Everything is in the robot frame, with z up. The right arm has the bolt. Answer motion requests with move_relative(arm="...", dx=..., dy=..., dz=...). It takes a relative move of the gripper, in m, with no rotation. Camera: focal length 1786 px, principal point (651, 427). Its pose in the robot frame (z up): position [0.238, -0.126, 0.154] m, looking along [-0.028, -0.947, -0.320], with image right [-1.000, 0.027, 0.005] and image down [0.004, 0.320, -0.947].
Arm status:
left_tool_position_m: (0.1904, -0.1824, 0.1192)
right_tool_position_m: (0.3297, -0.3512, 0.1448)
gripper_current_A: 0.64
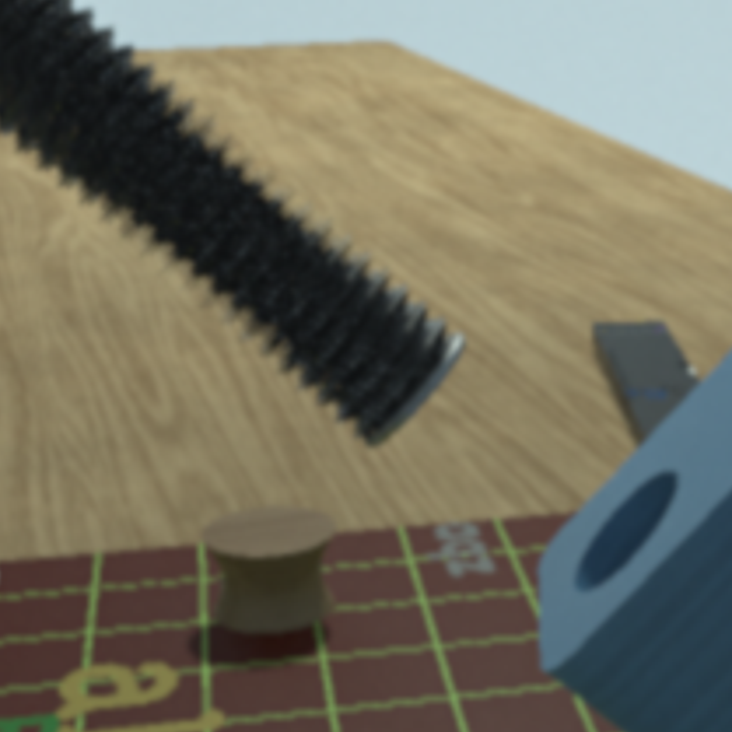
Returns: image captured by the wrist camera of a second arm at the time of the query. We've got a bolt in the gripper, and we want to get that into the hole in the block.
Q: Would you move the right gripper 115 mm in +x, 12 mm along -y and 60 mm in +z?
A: move_relative(arm="right", dx=0.1150, dy=-0.0120, dz=0.0600)
